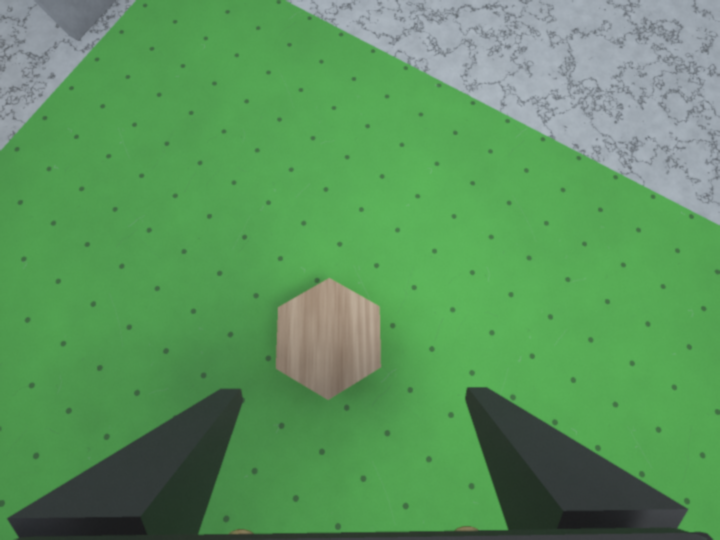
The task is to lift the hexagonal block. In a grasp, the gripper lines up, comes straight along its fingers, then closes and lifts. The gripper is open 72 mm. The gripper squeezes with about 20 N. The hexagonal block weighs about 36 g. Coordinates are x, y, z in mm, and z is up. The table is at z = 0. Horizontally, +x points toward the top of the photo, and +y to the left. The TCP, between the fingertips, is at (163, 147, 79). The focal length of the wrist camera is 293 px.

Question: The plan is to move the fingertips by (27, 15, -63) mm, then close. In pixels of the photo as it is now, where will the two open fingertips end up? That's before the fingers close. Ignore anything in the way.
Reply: (262, 314) and (393, 314)

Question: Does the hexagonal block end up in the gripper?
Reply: Yes

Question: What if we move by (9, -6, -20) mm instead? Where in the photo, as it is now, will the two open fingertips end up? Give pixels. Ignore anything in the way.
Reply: (278, 356) and (461, 356)

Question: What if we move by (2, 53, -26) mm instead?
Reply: (136, 374) and (314, 373)
